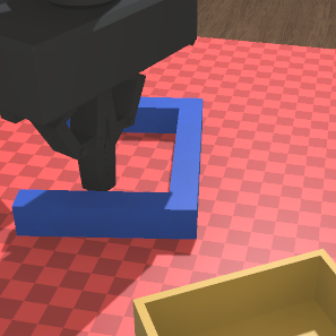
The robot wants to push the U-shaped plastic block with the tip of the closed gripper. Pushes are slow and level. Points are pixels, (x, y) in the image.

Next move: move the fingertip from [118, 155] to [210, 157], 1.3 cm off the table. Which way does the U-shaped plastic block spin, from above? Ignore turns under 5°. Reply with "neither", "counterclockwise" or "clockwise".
neither
